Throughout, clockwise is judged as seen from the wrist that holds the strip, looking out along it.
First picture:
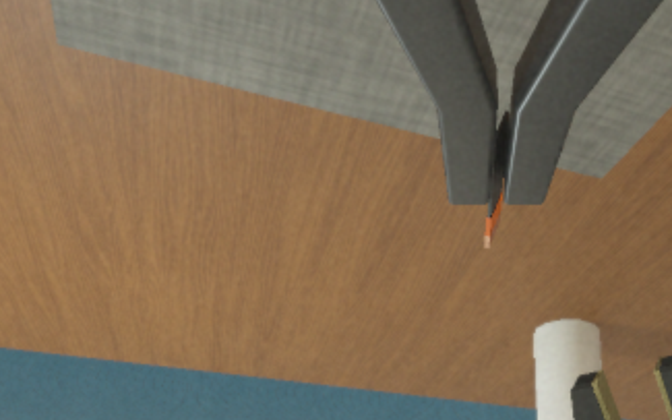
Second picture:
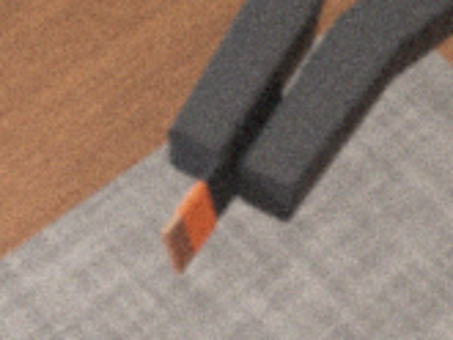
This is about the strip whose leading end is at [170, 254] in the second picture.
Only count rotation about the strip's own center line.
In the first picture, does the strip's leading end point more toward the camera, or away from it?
Away
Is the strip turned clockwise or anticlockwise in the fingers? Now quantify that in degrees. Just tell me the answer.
Clockwise, 19.8°
